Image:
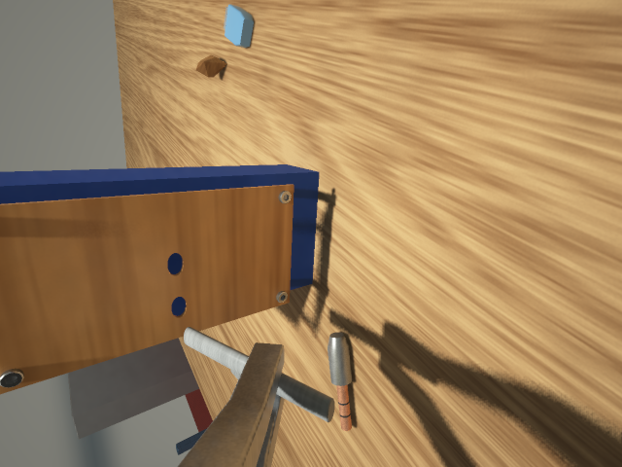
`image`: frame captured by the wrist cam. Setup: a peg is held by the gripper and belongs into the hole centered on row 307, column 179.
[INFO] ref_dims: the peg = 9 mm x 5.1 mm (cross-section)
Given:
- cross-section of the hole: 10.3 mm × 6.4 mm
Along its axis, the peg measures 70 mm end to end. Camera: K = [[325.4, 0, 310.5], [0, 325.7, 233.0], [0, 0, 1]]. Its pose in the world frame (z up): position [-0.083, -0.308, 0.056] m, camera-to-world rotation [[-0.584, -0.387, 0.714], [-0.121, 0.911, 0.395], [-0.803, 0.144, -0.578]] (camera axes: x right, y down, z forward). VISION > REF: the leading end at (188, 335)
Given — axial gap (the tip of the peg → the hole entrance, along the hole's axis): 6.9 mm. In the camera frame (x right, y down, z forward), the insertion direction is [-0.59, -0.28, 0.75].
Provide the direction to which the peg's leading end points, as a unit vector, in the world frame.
[0.92, 0.13, 0.36]

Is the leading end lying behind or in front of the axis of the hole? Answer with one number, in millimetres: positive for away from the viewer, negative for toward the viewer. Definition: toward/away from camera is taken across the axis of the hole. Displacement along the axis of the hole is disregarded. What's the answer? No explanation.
10

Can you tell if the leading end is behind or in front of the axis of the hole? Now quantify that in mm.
Behind, 10 mm

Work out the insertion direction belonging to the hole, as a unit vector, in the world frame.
[0.99, 0.11, 0.00]

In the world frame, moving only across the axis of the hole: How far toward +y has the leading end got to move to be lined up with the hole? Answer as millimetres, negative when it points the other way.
-11

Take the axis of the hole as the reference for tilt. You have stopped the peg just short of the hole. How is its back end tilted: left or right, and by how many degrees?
Right, 20°

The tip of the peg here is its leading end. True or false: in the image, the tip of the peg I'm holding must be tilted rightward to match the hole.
True
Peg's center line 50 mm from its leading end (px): (281, 384)
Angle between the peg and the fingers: 63°
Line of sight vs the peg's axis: 47°
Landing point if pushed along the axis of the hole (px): (183, 327)
